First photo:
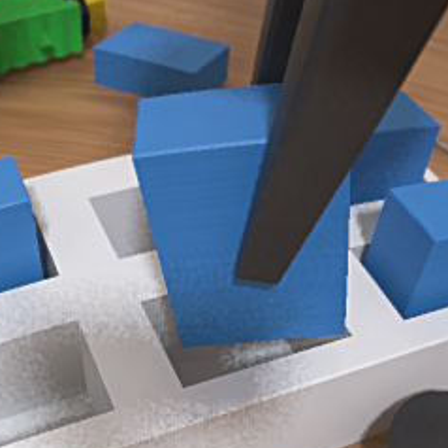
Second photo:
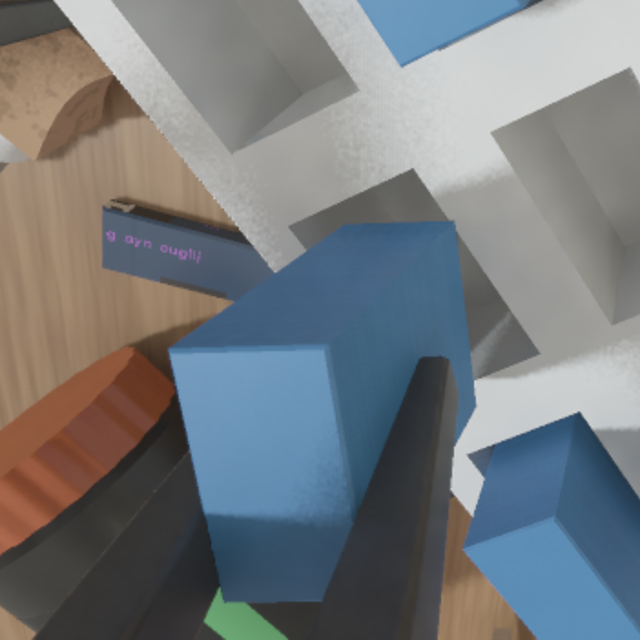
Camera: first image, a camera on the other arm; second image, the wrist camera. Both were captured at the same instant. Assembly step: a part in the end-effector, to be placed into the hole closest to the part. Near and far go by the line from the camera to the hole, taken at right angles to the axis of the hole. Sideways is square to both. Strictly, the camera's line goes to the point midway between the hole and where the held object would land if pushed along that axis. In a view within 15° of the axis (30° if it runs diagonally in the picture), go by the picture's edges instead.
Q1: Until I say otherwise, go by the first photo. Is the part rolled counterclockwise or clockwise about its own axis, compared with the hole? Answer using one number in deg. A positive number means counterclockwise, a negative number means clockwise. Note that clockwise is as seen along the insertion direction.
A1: -23
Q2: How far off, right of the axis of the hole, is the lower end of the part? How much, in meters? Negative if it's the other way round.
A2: 0.0026
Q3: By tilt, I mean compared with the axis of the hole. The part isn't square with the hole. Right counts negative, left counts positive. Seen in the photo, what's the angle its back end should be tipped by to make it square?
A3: -11°
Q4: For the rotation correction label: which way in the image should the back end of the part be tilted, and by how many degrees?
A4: Right, 11°
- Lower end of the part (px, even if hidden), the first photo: [260, 309]
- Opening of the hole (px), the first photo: [246, 317]
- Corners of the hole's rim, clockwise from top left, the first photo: [139, 301], [299, 260], [352, 335], [183, 388]
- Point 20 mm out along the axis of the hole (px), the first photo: [258, 250]
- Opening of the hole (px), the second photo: [418, 292]
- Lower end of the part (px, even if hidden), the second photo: [413, 316]
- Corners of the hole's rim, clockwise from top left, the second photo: [287, 226], [413, 167], [540, 354], [423, 400]
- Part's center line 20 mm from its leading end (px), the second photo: [367, 370]
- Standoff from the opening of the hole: 0.0035 m
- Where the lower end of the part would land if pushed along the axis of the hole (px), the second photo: [419, 305]
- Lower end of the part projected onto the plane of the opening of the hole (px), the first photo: [258, 319]
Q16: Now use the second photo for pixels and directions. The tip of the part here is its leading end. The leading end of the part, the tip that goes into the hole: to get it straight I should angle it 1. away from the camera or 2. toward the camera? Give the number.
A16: 2
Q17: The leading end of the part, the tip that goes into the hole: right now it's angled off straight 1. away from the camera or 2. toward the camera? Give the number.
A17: 1
